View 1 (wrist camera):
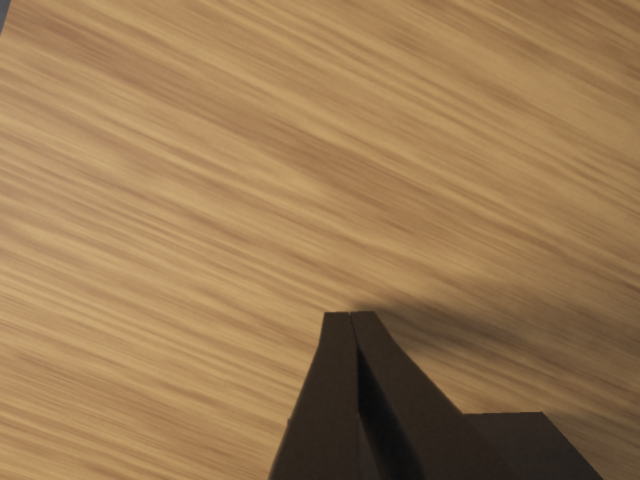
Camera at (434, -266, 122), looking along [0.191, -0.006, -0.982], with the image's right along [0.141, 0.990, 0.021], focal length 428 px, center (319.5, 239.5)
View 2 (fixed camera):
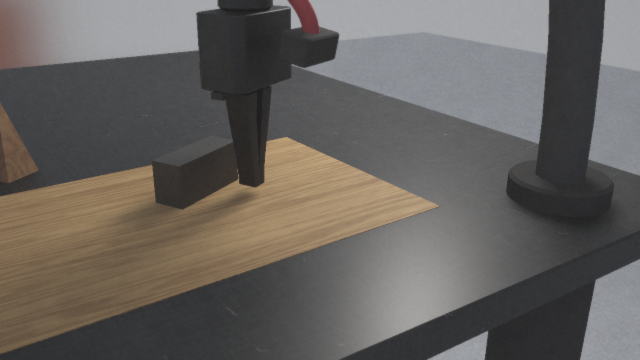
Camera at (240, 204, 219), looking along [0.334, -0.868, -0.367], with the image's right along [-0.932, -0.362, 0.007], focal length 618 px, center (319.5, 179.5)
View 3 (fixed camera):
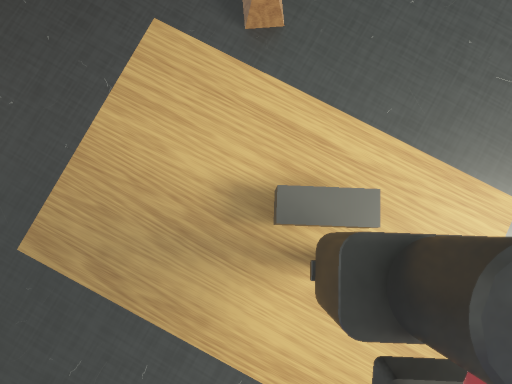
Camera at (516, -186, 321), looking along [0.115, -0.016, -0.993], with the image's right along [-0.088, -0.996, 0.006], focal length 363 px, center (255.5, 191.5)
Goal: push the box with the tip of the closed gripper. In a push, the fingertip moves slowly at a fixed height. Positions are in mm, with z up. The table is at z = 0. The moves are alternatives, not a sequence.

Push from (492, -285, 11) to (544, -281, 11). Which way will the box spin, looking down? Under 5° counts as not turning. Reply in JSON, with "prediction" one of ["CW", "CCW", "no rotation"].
{"prediction": "CCW"}

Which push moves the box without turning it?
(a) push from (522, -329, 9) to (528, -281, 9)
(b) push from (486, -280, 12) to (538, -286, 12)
(a)

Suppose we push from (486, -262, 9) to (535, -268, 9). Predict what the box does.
It slides, and turns counterclockwise by about 35° (seen from above).

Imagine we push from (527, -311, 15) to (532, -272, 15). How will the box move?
It slides along with almost no turn.

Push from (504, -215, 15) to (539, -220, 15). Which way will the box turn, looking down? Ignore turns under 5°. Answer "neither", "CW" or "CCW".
CW

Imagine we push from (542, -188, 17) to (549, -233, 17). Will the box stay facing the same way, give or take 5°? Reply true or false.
false

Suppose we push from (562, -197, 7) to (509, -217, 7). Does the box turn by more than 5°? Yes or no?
Yes

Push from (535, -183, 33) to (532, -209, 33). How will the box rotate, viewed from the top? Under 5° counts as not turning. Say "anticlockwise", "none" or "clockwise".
none

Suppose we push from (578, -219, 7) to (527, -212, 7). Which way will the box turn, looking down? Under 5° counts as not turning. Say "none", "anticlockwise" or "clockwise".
anticlockwise

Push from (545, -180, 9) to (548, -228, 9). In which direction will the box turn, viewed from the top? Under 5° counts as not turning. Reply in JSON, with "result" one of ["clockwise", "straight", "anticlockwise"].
{"result": "clockwise"}
